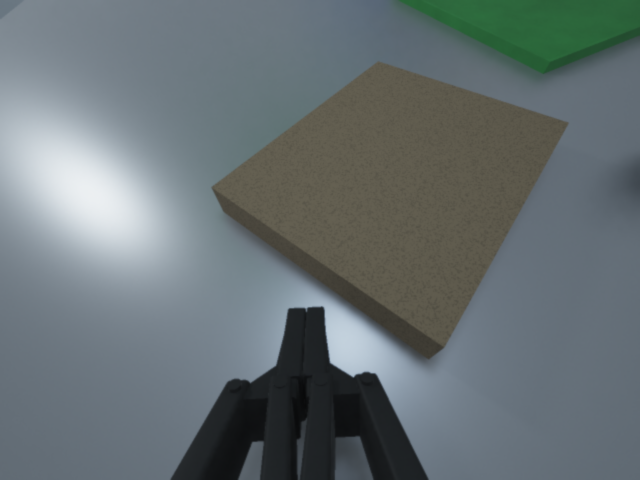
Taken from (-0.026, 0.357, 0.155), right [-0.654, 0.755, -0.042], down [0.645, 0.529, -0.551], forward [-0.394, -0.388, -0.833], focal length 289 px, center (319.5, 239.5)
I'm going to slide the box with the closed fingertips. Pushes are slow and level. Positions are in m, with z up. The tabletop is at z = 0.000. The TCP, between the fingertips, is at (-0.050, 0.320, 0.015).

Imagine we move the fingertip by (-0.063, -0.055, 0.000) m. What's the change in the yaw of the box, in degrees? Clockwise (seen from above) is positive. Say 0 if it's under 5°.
17
